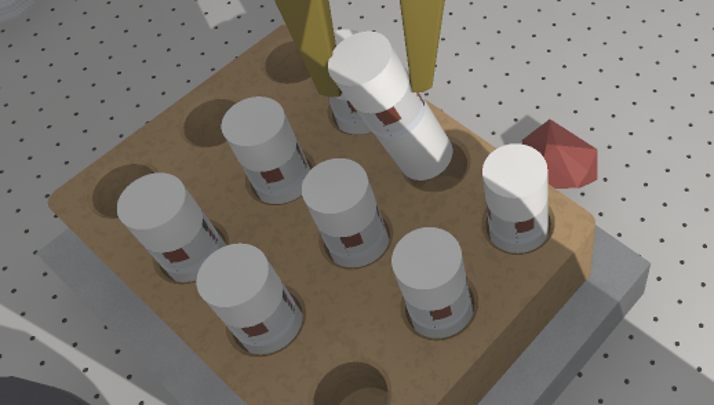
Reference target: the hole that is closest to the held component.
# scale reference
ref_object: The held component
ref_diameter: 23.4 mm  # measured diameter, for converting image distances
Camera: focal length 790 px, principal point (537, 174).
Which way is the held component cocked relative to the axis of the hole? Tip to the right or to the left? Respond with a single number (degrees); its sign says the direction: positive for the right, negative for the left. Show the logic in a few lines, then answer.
Tip at (426, 156)
50 mm back along its center line: (379, 87)
If it were straight, that would be at (409, 78)
The difference has a component of 30.8 px to the left
At about 2.78 px/mm, that's 30.8 / 2.78 = 11.1 mm
Its top leans asin(11.1 / 50) = 13° that way, so its tip points to the right
Answer: +13

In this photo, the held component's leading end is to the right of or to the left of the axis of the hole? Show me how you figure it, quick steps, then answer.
Tip at (426, 156), hole at (435, 162)
Gap along the axis ≈ 2.5 mm
Pushed straight in, it lands at (427, 160)
Its miss has a component of 7.7 px to the left
Scale that way ≈ 2.4 px/mm
Offset = 7.7 / 2.4 = 3.2 mm
Answer: left

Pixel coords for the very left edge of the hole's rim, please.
(404, 169)

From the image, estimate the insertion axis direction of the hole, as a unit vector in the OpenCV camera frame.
[0.01, 0.55, 0.83]

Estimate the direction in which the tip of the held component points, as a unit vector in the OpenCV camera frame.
[0.22, 0.49, 0.84]

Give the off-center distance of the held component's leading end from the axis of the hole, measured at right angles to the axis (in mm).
3.8
